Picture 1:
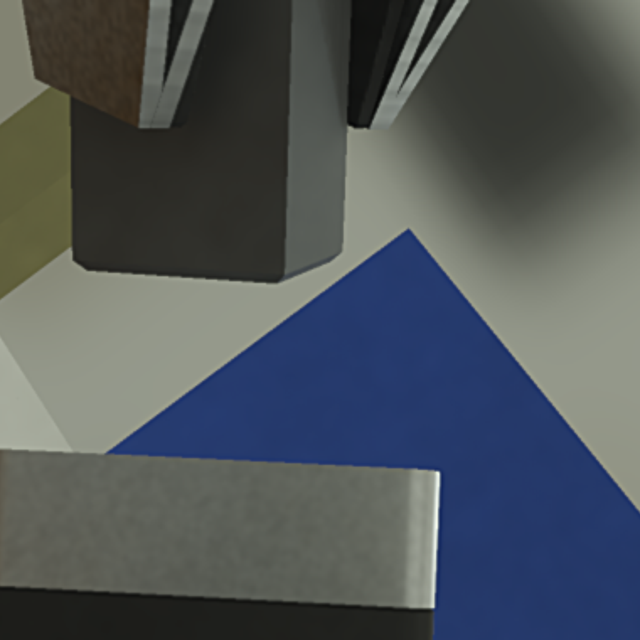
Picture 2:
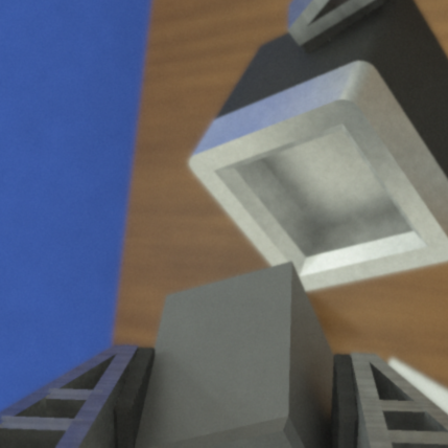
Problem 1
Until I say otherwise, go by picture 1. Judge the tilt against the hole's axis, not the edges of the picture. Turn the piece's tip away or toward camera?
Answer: toward
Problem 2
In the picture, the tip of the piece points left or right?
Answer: right
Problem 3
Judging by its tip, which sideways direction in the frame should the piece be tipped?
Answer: Left
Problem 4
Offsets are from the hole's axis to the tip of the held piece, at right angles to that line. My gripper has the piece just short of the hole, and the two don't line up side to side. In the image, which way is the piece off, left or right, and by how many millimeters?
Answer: Left, 2.2 mm
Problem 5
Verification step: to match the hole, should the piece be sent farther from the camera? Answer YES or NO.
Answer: NO
